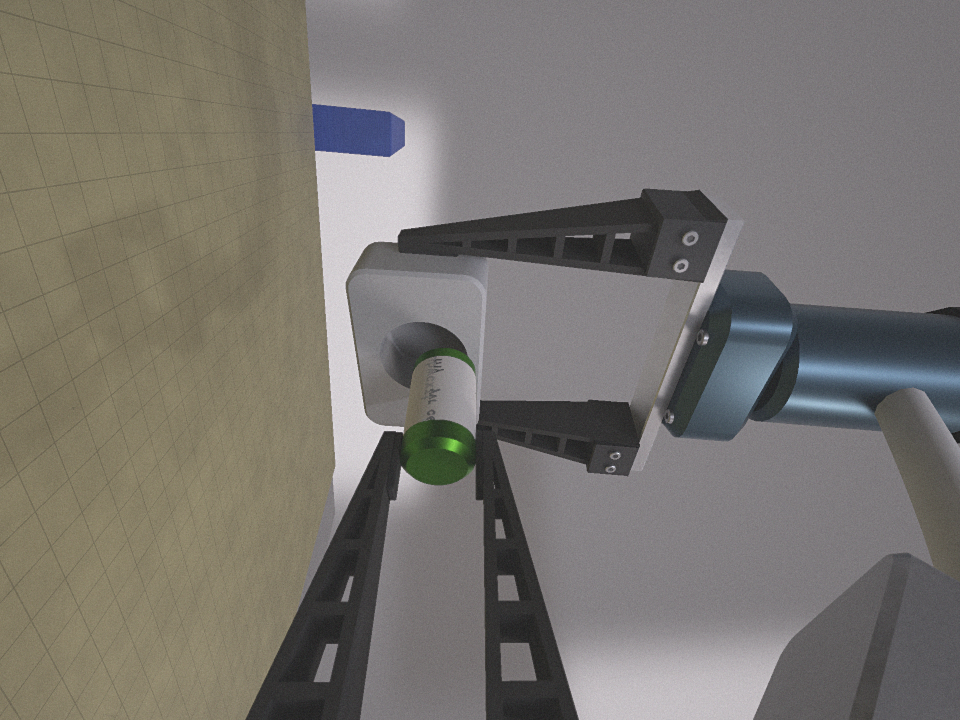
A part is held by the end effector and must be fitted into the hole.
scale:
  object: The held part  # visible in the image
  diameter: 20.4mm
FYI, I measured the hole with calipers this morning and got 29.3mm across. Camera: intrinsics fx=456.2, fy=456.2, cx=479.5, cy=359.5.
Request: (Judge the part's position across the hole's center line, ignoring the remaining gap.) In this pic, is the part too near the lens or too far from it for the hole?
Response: Too far

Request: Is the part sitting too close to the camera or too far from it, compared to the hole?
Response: Too far

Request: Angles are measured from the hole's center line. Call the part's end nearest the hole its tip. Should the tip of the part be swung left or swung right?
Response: It should be swung right.

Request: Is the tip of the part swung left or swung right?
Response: It's swung left.

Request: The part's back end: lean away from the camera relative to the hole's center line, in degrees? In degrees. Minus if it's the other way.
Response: 2

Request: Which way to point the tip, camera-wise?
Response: Away from the camera.

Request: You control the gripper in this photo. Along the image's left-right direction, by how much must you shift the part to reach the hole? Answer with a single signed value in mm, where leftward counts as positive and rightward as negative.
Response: +7.3 mm

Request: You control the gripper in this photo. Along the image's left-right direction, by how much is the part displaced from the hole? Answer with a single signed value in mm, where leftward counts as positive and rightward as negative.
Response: -7.3 mm

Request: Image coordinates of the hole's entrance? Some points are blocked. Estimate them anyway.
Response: (424,359)

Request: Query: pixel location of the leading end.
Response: (444,367)

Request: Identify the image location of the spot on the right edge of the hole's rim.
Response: (467,367)

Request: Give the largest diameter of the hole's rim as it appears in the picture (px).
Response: 89

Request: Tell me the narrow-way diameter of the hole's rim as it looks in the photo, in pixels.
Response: 69

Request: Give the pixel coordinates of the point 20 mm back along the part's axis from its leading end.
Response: (441,412)

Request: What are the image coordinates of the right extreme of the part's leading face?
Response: (469,371)

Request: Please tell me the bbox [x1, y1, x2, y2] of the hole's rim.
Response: [379, 321, 468, 392]

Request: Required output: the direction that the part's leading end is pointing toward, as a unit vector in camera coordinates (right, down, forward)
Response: [-0.01, -0.65, 0.76]

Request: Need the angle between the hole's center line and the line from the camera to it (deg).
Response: 39

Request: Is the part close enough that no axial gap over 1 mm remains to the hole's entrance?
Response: Yes

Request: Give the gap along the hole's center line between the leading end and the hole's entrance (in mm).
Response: 1.0

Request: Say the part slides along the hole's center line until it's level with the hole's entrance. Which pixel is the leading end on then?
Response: (445,365)

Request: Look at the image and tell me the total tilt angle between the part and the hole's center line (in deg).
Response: 4
